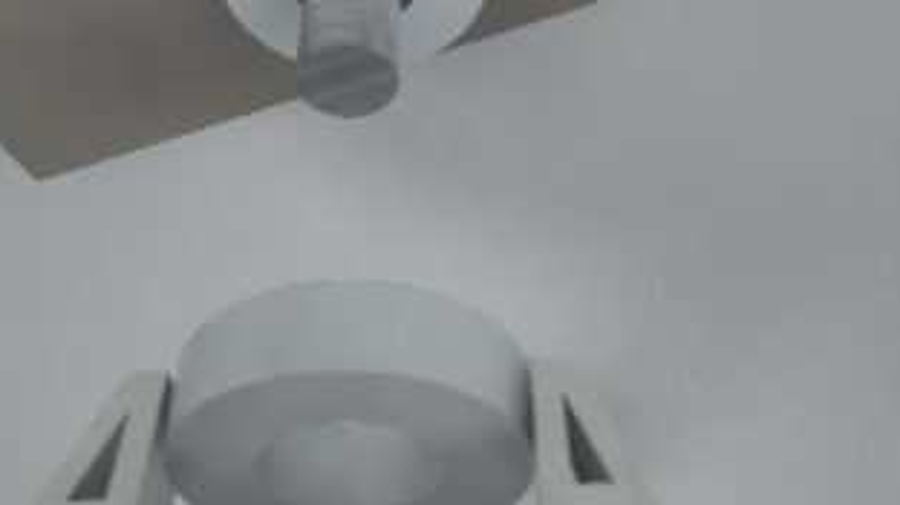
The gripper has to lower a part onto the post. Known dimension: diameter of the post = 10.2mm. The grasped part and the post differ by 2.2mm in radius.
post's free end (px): (346, 82)
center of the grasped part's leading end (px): (354, 380)
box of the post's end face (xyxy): [294, 44, 398, 117]
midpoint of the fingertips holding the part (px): (352, 386)
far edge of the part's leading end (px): (348, 464)
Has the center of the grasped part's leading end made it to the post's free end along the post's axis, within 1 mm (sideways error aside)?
no
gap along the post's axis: 28 mm
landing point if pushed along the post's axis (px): (366, 126)
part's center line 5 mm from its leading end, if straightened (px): (351, 436)
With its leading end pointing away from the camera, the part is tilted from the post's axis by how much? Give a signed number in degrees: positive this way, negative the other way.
0
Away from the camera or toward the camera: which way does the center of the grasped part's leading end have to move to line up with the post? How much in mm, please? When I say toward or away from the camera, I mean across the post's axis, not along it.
6 mm toward
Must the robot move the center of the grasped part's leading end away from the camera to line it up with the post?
no
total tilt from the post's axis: 0°
